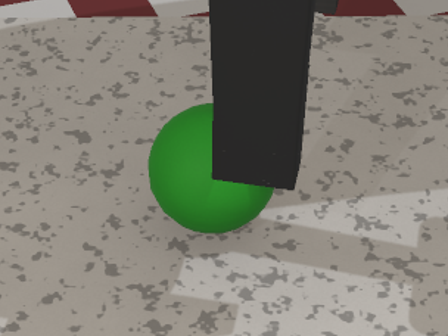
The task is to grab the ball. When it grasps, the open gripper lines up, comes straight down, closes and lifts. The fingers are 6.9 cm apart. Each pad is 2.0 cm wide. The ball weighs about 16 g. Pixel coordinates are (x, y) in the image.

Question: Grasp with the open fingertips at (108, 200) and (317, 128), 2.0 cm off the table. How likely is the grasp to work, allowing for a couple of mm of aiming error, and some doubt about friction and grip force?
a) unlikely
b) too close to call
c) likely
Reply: c
